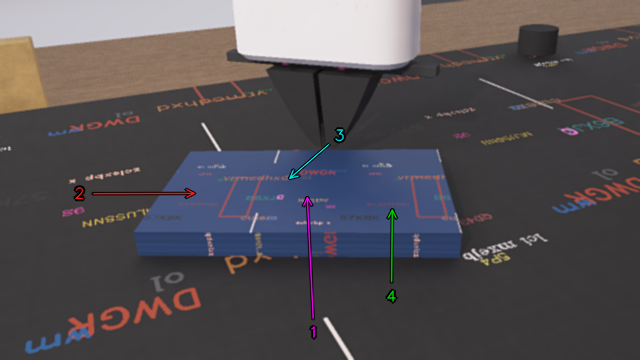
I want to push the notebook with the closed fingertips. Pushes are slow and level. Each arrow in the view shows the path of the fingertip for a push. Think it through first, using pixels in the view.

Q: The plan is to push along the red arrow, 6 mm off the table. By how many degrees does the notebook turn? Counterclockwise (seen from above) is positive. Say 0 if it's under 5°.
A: Center of mass: (304, 196)
Path: (93, 193) to (194, 193)
Looking along the push, its line passes 3 mm left of the center of mass.
That leaves almost no lever to turn it.
Answer: 0
